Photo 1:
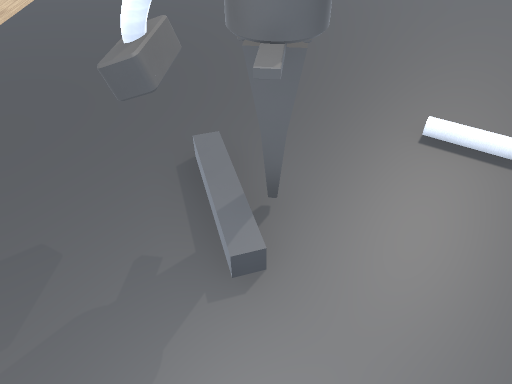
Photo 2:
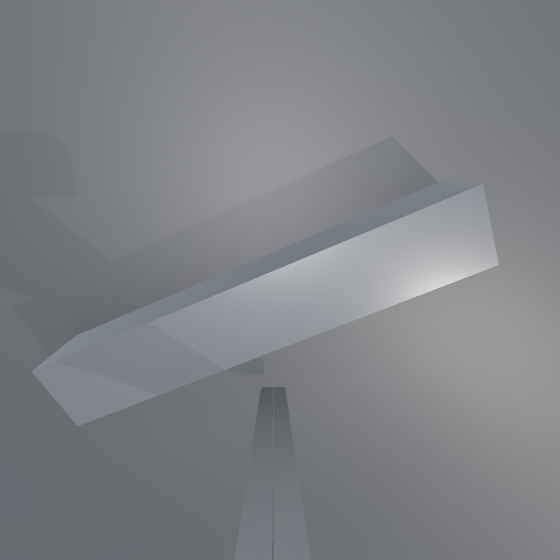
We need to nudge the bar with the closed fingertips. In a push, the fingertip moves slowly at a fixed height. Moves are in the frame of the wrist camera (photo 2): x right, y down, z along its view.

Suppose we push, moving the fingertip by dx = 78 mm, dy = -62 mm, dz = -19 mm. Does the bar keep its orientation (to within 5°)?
Yes

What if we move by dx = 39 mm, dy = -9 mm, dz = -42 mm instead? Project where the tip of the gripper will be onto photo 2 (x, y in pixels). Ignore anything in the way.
(439, 424)

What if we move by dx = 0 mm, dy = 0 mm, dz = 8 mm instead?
(273, 385)
